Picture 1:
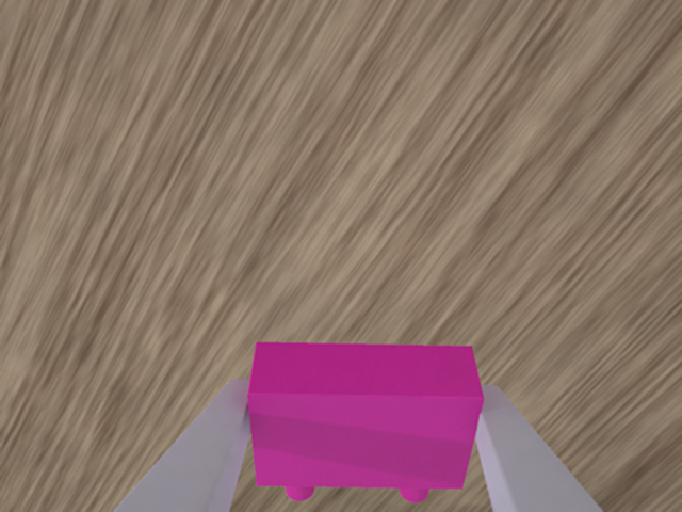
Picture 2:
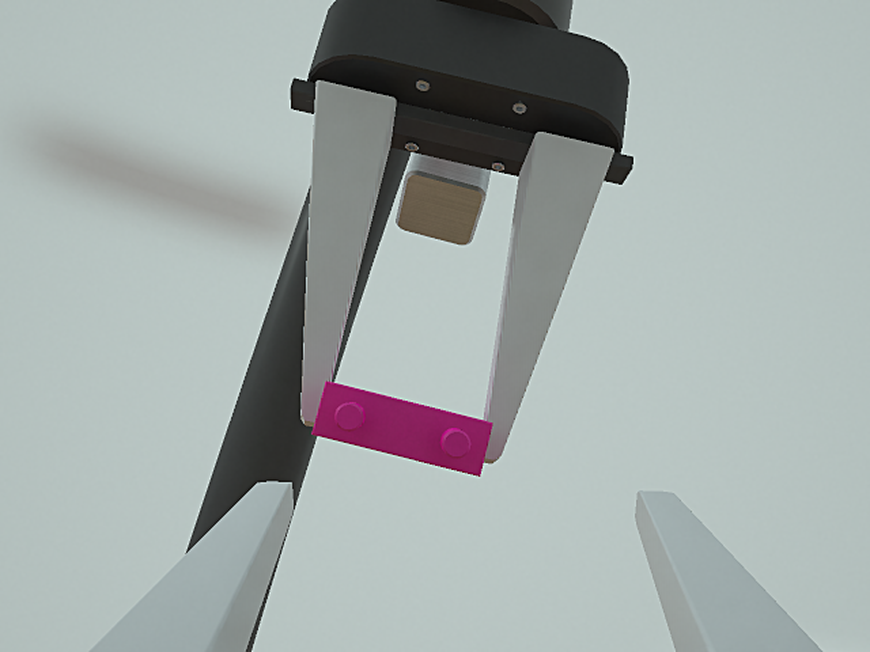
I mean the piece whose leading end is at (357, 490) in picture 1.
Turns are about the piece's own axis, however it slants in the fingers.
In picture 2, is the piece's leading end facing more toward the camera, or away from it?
Toward
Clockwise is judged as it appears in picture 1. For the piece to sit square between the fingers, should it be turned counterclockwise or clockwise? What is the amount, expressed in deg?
Clockwise, 2°
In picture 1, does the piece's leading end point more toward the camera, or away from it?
Away
